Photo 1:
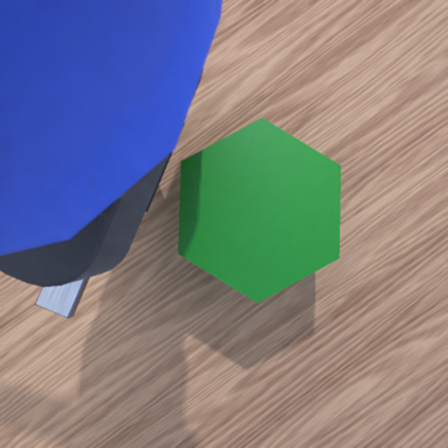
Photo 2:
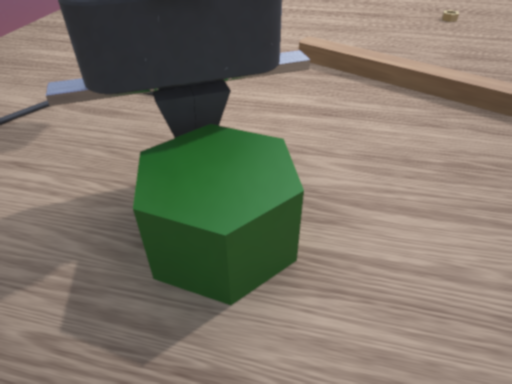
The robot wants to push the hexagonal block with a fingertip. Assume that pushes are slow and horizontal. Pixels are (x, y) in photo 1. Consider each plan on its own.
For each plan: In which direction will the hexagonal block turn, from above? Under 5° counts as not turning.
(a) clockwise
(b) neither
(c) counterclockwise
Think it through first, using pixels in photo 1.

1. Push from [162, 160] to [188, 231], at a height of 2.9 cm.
Center of mass: [255, 212]
Looking along the push, its line passes 3.1 cm right of the center of mass.
Pushing on the right turns it counterclockwise.
Answer: c

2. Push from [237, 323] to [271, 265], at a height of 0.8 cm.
Center of mass: [255, 212]
Looking along the push, its line passes 2.1 cm right of the center of mass.
Pushing on the right turns it counterclockwise.
Answer: c

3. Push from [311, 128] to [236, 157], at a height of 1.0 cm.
Center of mass: [255, 212]
Looking along the push, its line passes 2.9 cm right of the center of mass.
Pushing on the right turns it counterclockwise.
Answer: c
